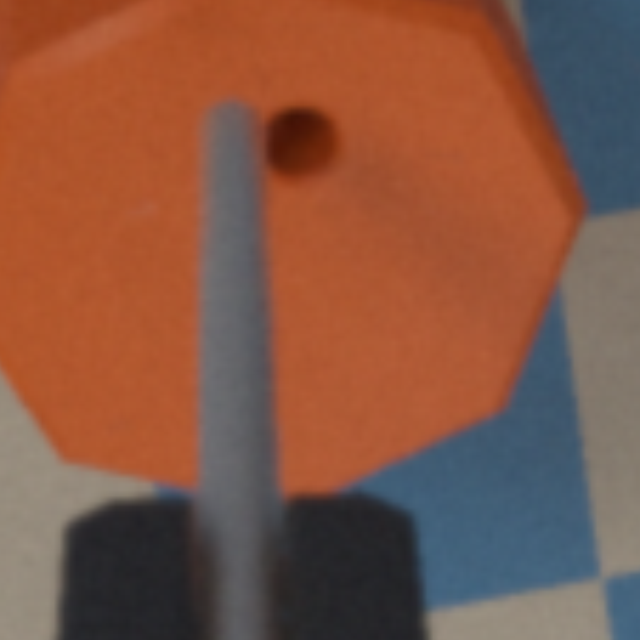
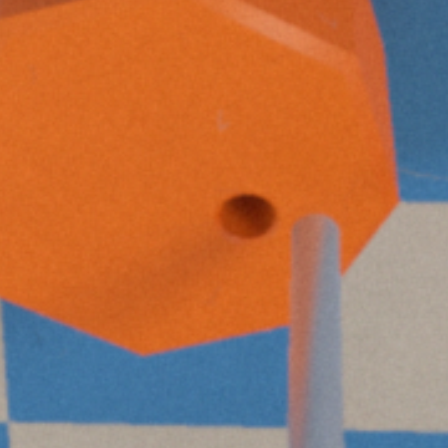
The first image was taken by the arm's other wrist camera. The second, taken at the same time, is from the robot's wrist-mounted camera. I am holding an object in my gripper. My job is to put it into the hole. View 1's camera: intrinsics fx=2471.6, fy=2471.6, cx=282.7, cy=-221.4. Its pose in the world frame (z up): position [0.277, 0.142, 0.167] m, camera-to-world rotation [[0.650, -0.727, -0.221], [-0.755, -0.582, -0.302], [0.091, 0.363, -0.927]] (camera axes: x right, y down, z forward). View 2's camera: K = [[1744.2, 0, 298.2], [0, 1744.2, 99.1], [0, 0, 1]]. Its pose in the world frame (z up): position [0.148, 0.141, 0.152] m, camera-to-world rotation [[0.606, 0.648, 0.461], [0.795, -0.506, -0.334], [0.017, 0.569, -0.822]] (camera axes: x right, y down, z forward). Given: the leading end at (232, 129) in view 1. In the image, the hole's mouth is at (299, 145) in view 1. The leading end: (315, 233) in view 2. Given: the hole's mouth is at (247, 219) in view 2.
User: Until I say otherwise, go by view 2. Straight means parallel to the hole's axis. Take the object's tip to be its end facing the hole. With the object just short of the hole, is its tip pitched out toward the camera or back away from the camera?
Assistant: Back away from the camera
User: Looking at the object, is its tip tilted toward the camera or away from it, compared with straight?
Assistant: away
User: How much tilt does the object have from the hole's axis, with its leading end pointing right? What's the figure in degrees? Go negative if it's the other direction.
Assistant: 1
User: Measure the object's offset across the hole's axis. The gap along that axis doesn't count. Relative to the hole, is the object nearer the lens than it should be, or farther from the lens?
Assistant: Nearer
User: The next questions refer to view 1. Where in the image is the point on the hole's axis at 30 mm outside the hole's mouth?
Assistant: (353, 426)
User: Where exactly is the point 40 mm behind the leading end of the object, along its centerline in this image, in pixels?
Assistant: (241, 584)
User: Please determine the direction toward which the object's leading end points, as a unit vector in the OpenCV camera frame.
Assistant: [-0.03, -0.40, 0.92]
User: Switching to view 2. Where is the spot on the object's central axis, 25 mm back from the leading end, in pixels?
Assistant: (315, 427)
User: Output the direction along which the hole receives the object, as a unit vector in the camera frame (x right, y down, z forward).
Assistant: [-0.02, -0.57, 0.82]
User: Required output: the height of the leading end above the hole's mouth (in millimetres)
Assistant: 7 mm
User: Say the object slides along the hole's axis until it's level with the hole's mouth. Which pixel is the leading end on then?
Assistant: (313, 187)
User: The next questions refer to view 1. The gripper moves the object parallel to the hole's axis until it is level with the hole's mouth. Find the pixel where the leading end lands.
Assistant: (224, 78)
